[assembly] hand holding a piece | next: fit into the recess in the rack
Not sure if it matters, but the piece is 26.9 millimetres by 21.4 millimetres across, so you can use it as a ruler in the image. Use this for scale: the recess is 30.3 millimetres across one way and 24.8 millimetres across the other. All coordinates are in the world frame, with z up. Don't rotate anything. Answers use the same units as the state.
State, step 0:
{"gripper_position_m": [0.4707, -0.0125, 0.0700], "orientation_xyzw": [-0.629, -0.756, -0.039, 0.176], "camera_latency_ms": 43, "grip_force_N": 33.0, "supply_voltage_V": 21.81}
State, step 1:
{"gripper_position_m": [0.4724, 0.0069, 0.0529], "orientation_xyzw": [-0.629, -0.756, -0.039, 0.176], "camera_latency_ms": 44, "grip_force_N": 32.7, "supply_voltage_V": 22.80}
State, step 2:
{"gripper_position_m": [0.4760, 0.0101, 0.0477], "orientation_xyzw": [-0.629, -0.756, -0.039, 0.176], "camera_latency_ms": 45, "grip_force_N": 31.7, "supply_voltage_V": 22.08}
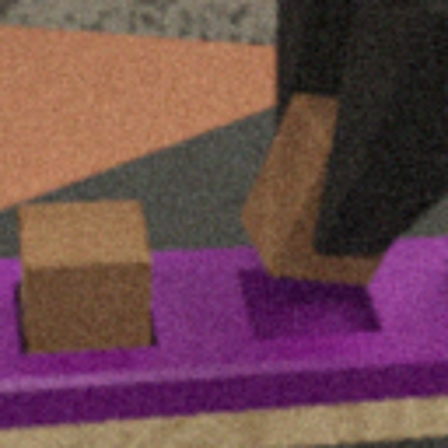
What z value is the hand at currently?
0.0477 m

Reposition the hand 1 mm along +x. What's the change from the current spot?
[0.0010, 0.0000, 0.0000]

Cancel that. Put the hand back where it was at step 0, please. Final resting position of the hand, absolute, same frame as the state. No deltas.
[0.4707, -0.0125, 0.0700]
